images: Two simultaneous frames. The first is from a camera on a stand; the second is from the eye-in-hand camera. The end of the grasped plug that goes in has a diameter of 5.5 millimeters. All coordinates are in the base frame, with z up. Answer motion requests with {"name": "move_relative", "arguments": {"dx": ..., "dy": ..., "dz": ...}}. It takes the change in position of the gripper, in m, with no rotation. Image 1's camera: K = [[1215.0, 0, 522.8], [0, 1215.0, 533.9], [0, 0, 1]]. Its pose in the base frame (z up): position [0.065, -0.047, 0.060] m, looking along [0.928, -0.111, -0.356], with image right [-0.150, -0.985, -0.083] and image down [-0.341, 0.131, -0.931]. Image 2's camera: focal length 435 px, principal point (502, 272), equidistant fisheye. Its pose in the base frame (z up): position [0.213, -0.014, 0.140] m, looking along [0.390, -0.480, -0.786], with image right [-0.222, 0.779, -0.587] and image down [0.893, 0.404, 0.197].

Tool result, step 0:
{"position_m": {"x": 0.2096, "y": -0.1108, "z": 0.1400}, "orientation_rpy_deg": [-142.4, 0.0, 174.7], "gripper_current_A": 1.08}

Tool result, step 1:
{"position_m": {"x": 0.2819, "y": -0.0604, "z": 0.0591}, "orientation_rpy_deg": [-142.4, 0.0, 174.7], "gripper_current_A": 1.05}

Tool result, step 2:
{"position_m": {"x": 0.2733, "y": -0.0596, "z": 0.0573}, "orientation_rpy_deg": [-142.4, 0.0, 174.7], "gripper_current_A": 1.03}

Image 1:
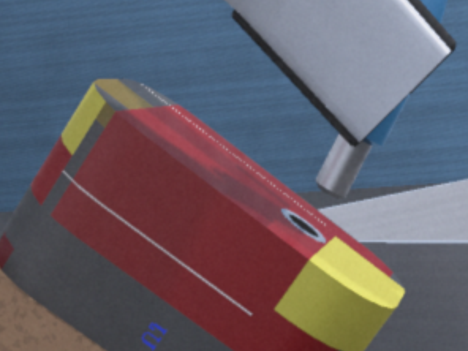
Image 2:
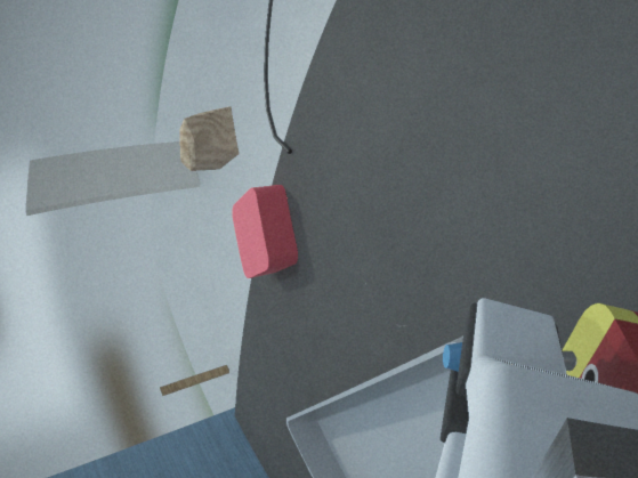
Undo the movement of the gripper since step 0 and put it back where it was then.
{"name": "move_relative", "arguments": {"dx": -0.0637, "dy": -0.0512, "dz": 0.0827}}
